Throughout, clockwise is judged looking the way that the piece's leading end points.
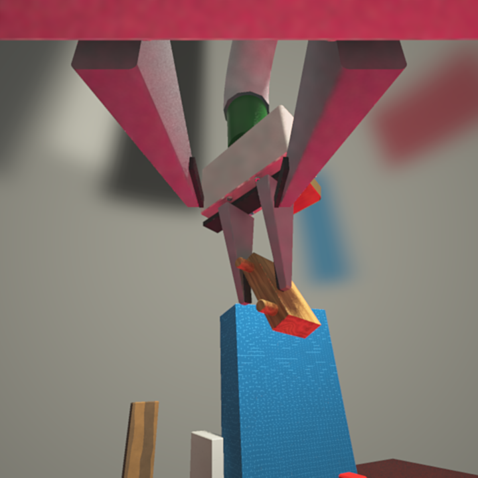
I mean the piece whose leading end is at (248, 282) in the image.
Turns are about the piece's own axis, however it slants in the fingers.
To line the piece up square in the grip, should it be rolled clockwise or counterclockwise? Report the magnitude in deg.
24° counterclockwise
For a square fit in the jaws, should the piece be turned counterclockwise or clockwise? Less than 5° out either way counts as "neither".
counterclockwise
